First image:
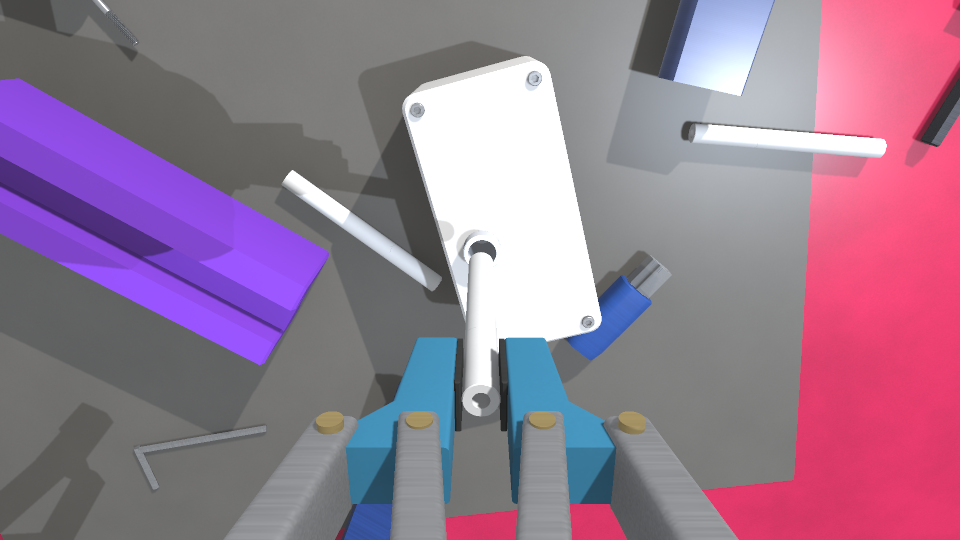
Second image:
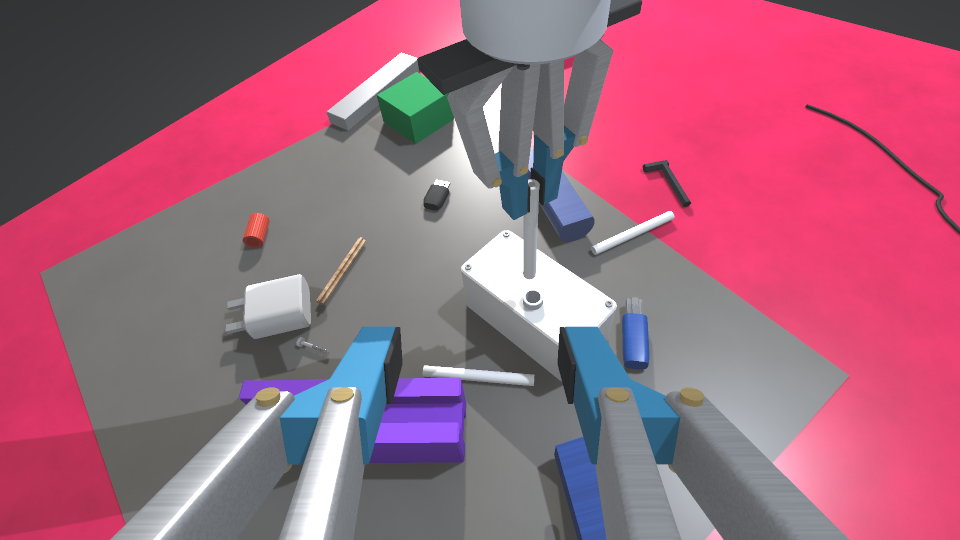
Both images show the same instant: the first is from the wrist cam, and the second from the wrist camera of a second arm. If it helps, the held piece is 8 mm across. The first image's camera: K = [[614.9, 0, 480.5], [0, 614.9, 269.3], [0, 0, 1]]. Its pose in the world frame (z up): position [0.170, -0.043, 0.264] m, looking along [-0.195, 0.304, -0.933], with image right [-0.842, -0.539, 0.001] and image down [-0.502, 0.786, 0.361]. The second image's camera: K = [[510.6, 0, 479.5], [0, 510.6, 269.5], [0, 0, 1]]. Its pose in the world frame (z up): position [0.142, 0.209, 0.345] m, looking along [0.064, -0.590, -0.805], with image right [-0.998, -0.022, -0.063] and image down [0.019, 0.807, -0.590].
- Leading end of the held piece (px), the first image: x=481, y=263
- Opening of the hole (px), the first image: x=482, y=253
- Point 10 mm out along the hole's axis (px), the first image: x=482, y=263
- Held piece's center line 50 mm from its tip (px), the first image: x=481, y=333
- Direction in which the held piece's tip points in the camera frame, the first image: [0.00, -0.36, 0.93]
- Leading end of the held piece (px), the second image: x=529, y=274
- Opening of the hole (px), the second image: x=533, y=296
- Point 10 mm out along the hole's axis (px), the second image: x=533, y=288
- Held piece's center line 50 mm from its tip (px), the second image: x=530, y=222
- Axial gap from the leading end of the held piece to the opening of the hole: 21.7 mm
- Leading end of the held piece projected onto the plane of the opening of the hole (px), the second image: x=528, y=292
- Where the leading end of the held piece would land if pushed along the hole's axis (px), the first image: x=480, y=242

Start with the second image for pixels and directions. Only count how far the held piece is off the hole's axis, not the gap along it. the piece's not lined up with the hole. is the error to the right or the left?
to the left

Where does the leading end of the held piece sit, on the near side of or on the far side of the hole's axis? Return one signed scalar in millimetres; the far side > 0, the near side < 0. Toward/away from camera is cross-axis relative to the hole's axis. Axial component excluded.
+3.1
